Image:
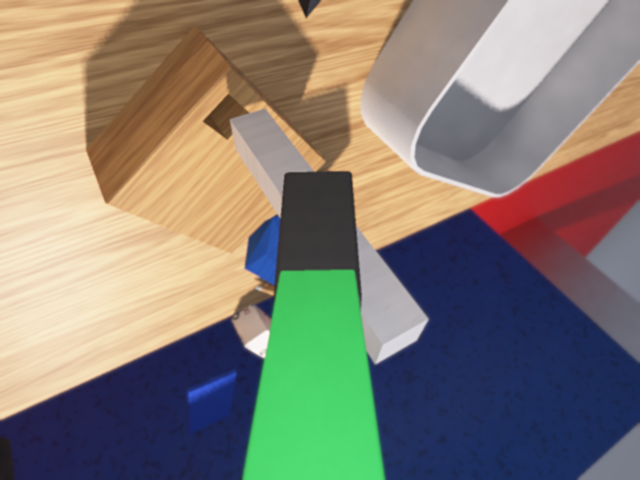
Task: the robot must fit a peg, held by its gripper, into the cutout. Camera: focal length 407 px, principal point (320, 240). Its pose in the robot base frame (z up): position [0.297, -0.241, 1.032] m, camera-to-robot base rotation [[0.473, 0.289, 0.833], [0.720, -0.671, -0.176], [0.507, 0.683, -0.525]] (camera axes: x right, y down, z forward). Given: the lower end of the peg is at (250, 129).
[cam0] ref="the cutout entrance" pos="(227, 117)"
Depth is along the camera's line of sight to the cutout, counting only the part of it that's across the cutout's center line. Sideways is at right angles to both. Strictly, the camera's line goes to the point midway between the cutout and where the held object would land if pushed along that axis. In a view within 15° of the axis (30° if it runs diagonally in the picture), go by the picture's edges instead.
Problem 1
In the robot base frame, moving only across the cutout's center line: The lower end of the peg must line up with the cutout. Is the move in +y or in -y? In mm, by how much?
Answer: -y, 3.5 mm
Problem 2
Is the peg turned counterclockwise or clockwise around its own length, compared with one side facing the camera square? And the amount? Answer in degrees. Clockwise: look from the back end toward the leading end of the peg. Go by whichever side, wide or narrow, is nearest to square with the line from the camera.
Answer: clockwise, 21.8 deg
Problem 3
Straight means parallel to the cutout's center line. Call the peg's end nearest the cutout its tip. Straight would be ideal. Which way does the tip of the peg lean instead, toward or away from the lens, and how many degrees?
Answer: Toward the lens, 1.8°
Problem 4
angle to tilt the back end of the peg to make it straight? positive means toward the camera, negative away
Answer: +1.8°
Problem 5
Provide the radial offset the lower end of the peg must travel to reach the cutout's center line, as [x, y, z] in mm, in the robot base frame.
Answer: [-2.9, -3.5, 0.0]
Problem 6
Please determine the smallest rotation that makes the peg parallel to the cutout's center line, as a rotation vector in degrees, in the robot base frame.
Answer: [-2, -1, 0]
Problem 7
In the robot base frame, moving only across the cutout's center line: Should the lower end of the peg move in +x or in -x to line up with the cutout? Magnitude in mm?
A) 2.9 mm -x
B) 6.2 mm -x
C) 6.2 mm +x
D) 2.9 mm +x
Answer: A
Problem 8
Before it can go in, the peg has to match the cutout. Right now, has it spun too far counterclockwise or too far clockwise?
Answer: clockwise
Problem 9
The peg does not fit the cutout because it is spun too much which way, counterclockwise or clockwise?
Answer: clockwise
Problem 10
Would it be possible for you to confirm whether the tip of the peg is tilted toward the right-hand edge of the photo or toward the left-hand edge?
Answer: It is tilted toward the right-hand edge.
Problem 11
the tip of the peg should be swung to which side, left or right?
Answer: left
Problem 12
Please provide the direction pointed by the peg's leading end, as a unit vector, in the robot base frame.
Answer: [-0.02, 0.03, -1.00]
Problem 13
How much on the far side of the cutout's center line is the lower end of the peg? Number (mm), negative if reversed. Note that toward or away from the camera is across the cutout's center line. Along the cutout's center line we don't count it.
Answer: 2.2
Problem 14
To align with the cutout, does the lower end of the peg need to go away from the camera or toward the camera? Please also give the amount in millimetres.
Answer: toward, 2.2 mm
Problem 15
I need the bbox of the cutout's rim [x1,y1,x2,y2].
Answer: [202, 93, 251, 140]
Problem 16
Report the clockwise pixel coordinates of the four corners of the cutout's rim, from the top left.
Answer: (228, 93), (251, 114), (227, 140), (202, 121)
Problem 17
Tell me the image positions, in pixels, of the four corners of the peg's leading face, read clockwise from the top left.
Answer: (229, 119), (265, 108), (268, 137), (235, 149)
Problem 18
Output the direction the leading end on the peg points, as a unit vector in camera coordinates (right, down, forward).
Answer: [-0.49, -0.71, 0.50]
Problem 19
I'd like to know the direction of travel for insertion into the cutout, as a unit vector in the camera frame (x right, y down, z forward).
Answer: [-0.51, -0.68, 0.53]
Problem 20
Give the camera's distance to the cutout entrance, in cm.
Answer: 16.1 cm
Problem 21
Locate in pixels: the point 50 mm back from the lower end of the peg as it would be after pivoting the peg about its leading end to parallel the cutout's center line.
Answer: (320, 219)
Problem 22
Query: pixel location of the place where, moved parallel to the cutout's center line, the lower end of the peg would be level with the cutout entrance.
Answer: (239, 115)
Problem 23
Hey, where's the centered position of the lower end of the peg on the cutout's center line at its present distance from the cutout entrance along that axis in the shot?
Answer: (238, 132)
